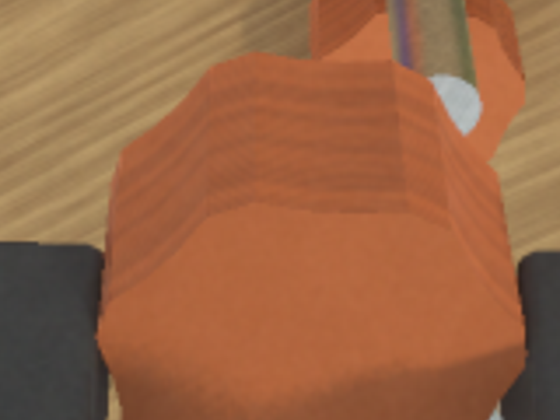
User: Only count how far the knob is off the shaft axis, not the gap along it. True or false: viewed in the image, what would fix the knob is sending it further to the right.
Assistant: True
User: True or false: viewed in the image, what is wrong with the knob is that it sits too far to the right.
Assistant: False
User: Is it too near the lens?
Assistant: Yes
